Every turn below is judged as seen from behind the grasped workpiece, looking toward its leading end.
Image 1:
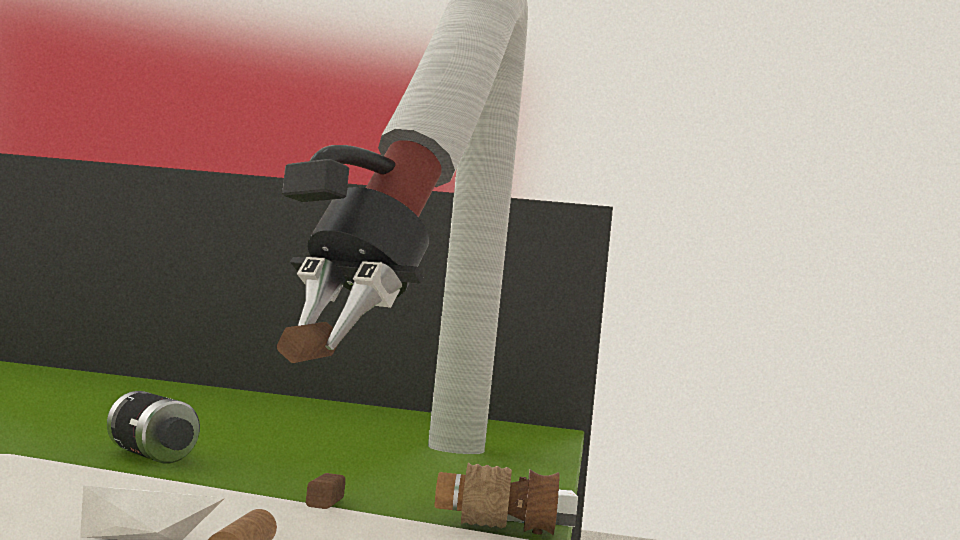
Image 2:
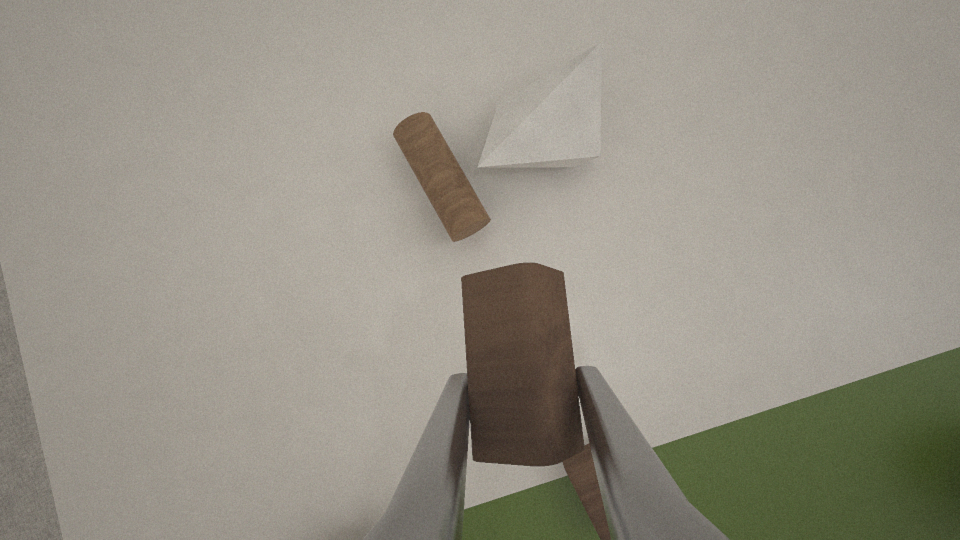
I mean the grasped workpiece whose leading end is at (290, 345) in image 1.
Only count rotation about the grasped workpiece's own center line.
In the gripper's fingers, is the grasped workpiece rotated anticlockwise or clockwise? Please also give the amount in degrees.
Anticlockwise, 30°
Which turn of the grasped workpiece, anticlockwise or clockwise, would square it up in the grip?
Clockwise
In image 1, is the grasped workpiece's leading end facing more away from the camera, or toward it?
Toward
